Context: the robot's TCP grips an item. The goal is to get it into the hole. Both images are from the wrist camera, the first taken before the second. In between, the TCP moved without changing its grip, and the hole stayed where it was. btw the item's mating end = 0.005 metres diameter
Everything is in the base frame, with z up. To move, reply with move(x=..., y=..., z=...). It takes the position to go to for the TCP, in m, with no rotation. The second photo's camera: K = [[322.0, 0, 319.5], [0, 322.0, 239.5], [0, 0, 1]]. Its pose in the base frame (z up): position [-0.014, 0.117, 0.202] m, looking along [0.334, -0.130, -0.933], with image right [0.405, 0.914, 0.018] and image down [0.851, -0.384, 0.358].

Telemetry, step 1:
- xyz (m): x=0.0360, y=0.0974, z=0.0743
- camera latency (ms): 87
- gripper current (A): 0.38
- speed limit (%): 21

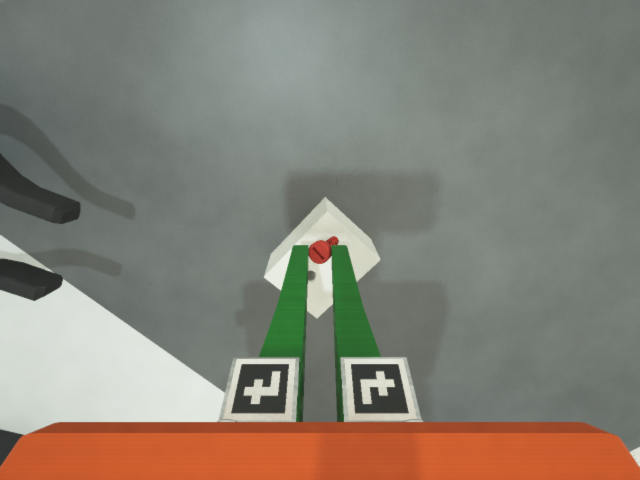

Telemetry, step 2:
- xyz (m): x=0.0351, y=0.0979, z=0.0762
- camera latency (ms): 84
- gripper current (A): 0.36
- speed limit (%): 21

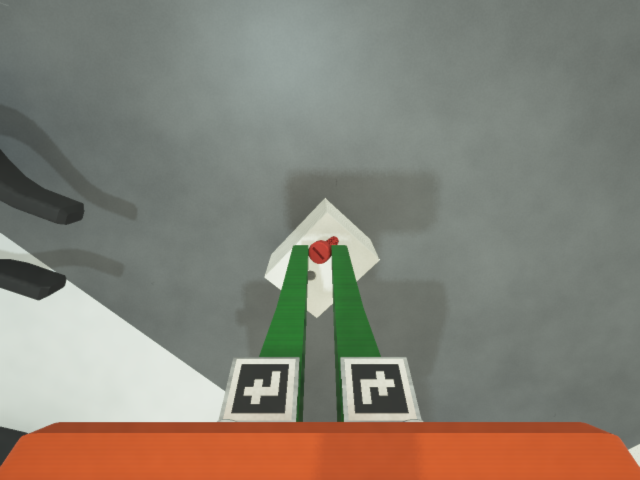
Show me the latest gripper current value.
0.36 A

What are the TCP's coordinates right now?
x=0.0351, y=0.0979, z=0.0762
